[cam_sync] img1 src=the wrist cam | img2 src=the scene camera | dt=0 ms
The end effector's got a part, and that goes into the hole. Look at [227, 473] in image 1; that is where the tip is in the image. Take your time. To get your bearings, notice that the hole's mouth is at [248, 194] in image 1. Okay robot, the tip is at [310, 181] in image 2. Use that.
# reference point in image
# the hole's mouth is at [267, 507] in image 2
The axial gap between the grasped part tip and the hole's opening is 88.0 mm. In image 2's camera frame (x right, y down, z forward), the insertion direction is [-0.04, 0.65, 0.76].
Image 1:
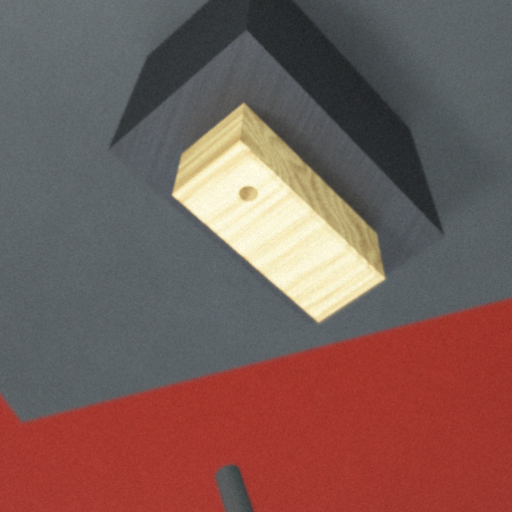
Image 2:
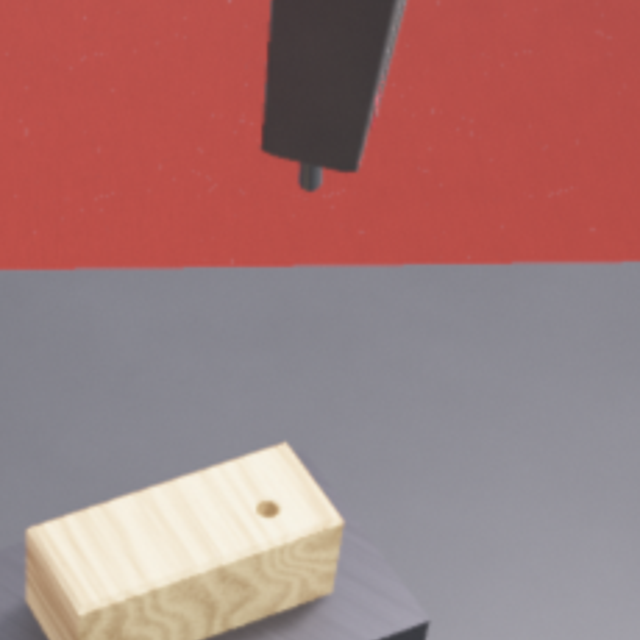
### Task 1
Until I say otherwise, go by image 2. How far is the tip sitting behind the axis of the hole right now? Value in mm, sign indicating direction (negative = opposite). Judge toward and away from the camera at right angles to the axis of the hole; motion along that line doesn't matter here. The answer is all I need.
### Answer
0.2
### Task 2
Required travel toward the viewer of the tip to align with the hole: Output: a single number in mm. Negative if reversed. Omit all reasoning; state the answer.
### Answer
0.2
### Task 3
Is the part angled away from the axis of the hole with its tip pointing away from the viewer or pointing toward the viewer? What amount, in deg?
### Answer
Away, 19°
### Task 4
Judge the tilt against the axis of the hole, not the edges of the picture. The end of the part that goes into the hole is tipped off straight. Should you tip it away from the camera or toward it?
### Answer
toward
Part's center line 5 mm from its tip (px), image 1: [235, 498]
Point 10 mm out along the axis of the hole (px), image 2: [272, 475]
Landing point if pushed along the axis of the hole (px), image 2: [267, 507]
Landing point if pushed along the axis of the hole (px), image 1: [247, 195]
